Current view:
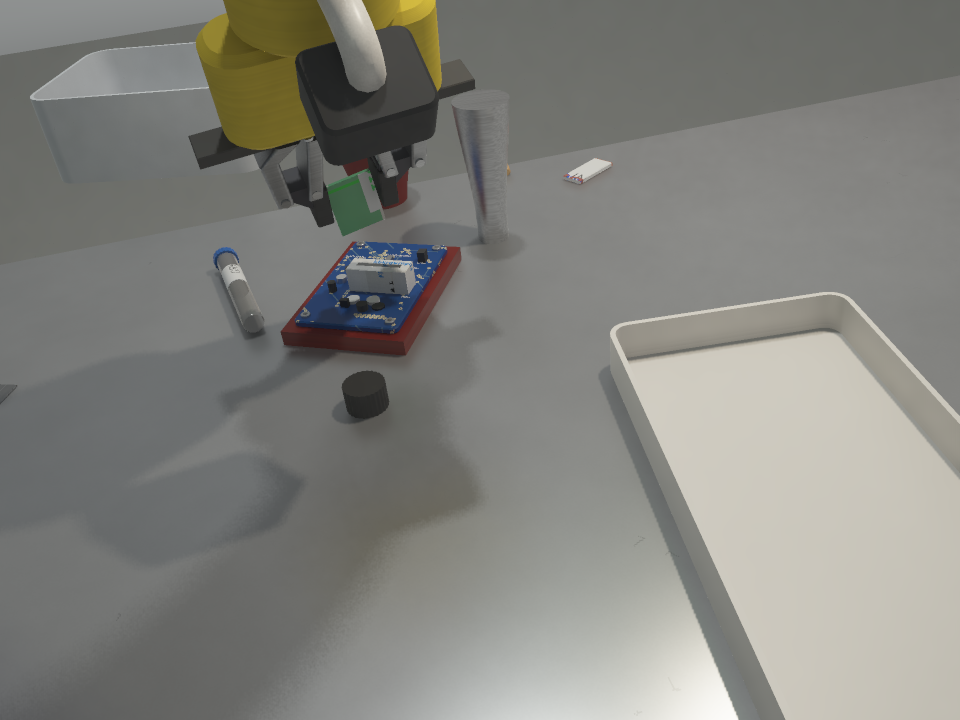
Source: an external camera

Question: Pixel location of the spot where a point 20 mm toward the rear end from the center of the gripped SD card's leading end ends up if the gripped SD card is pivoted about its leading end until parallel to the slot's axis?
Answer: (356,190)
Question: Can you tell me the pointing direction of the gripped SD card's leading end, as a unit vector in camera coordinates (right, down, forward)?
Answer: [0.17, 0.62, 0.76]
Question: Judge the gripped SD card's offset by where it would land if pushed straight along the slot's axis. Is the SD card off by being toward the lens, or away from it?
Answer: Toward the lens, 4.0 mm.
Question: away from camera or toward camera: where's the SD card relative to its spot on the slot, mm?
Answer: toward camera, 4.0 mm
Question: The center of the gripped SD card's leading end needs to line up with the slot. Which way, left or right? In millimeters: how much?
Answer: 4.2 mm right
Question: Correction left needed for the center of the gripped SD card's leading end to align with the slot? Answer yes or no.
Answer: No
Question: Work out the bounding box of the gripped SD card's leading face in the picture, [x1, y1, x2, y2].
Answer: [341, 216, 385, 236]
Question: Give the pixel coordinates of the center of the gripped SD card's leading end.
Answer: (363,226)
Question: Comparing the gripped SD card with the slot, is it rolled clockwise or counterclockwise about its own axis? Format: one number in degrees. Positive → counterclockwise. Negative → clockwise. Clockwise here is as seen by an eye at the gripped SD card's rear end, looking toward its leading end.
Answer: 37
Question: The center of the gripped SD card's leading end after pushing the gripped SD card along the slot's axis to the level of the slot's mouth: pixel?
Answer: (371,269)
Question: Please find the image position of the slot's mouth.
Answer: (378,264)
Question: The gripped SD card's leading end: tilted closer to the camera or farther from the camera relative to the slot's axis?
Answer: Farther
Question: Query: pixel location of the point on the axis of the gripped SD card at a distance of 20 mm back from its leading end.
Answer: (353,197)
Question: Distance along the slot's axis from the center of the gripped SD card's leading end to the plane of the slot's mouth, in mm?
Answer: 25.4 mm
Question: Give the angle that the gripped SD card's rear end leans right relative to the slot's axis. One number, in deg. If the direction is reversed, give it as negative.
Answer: -7
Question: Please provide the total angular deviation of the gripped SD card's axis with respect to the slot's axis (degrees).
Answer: 16
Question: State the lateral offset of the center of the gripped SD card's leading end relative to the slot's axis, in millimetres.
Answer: 5.8
